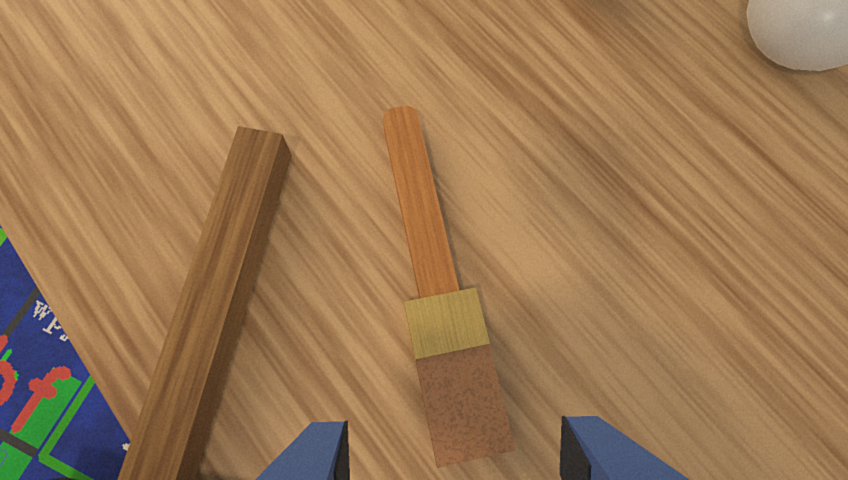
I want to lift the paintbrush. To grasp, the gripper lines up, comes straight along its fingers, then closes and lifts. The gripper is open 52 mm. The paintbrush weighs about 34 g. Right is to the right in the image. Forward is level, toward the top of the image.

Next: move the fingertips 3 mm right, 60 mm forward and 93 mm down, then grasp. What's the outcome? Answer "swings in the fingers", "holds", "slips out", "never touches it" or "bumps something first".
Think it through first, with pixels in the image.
Open fingertips: (385, 296) and (503, 294)
Their height above the table: 21 mm
Way in: clear.
Between the pads: nothing. They close 5 mm short of it.
Answer: never touches it

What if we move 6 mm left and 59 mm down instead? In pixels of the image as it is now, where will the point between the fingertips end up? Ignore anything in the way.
(425, 442)
